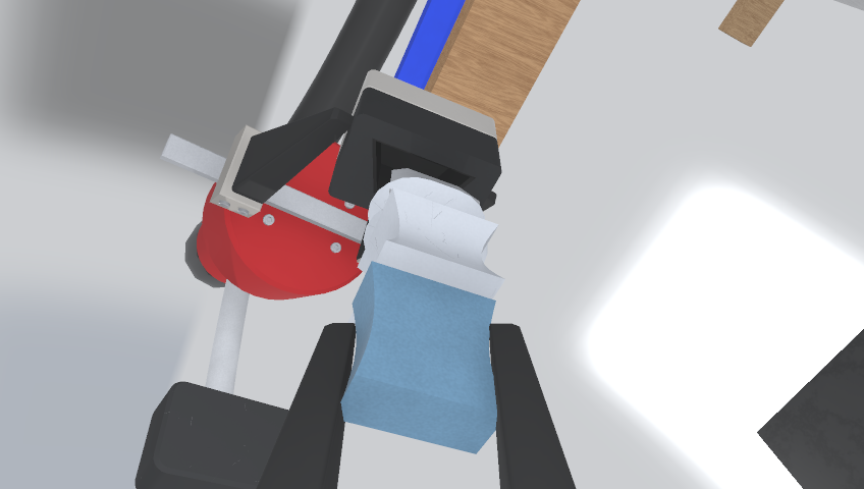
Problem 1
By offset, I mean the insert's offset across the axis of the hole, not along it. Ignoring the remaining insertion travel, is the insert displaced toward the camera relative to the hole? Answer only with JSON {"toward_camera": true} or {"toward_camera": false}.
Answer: {"toward_camera": false}
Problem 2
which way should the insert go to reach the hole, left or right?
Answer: left
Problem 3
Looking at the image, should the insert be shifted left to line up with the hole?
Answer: Yes
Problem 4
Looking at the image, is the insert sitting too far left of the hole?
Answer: No
